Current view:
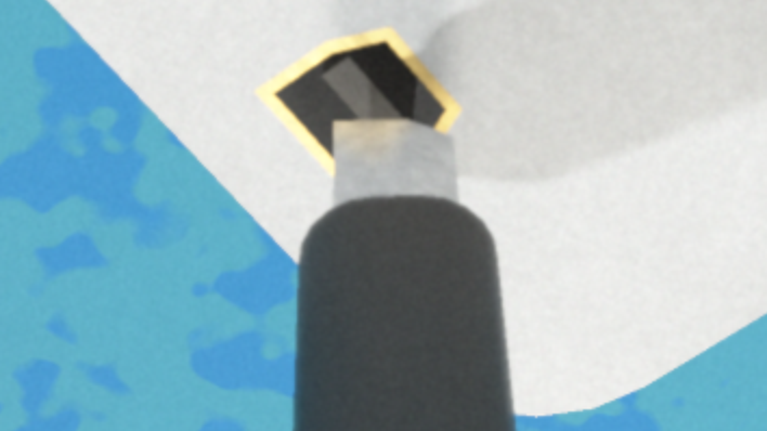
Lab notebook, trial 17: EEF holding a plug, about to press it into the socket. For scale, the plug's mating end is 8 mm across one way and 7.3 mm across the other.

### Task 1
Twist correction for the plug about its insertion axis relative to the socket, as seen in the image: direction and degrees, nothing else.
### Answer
counterclockwise 38°

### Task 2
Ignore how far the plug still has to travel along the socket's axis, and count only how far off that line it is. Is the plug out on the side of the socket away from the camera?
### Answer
Yes

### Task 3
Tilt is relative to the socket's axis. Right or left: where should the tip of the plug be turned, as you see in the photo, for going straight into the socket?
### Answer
right

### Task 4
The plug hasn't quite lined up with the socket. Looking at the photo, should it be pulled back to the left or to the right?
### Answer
It should be pulled back to the left.

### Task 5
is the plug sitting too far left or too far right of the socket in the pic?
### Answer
too far right
